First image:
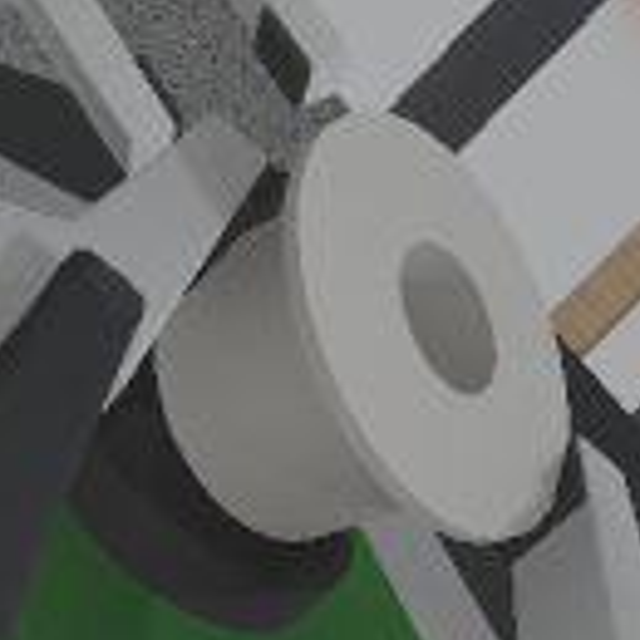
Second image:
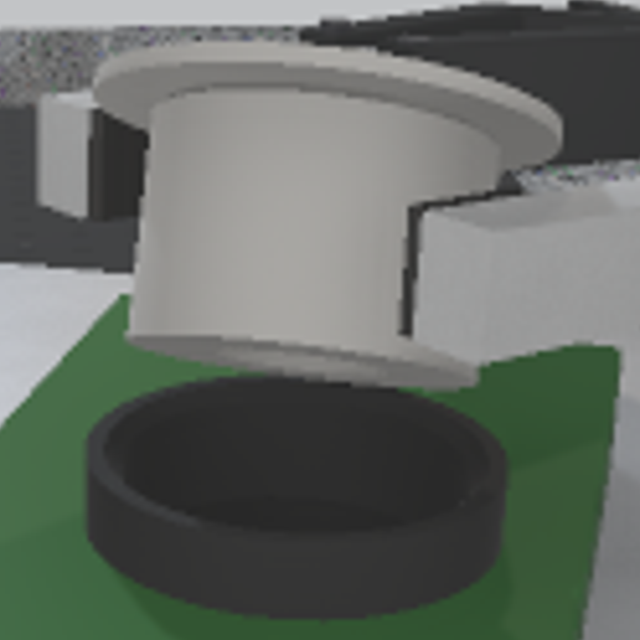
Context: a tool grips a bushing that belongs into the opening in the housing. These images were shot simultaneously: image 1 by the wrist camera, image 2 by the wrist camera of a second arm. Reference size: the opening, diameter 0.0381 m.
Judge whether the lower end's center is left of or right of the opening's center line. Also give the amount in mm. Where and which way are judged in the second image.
Right, 0.1 mm

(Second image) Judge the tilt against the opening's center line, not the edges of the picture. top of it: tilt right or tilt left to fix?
left

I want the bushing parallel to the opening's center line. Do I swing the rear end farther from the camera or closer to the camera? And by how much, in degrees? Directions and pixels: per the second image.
Closer, 26°

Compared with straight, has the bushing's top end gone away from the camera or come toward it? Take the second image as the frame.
Away
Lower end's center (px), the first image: [267, 393]
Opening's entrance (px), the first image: [218, 446]
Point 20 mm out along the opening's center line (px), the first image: [322, 337]
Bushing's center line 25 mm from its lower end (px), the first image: [431, 325]
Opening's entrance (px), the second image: [297, 450]
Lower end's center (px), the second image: [301, 362]
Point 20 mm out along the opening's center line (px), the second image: [303, 270]
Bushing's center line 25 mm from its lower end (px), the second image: [326, 129]
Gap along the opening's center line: 10.0 mm
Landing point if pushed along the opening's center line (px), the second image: [298, 450]
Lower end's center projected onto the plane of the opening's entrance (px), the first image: [217, 445]
